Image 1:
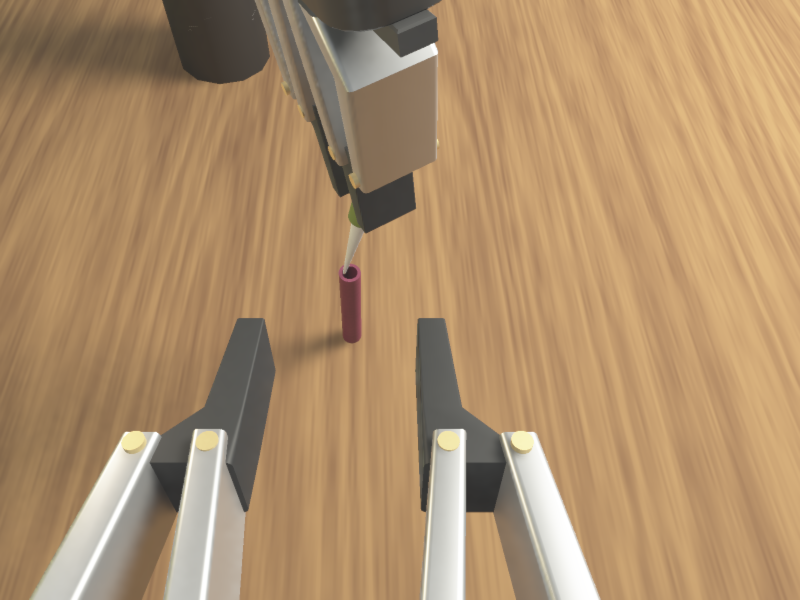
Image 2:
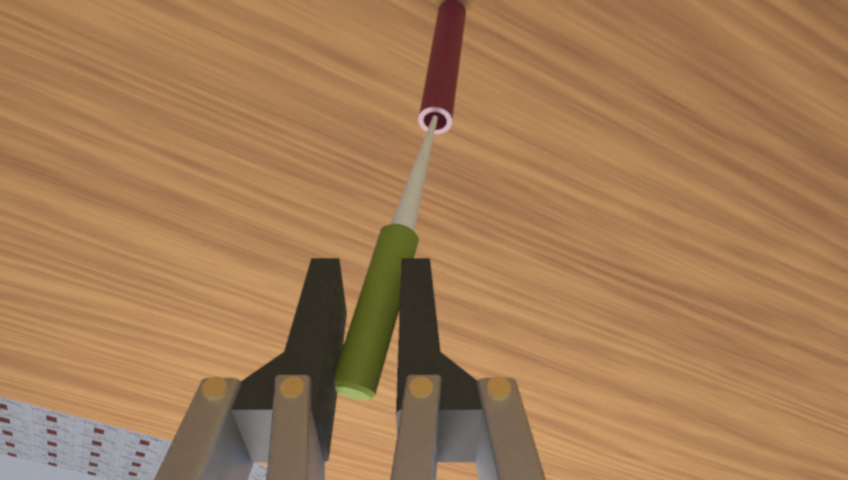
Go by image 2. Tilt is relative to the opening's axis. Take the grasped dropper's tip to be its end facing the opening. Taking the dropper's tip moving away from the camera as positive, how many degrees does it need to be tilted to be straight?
9°
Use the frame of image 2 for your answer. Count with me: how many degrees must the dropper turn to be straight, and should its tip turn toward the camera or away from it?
9 degrees, away from the camera.
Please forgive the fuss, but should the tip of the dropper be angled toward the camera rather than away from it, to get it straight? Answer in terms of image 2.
No
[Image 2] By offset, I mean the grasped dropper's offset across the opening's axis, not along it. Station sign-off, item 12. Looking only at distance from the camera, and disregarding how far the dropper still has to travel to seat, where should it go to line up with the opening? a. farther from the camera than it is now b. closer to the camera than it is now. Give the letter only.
a
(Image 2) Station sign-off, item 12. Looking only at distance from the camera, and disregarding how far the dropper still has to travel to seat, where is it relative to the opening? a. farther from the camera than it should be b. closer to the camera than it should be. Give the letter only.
b
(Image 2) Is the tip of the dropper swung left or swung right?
It's swung right.
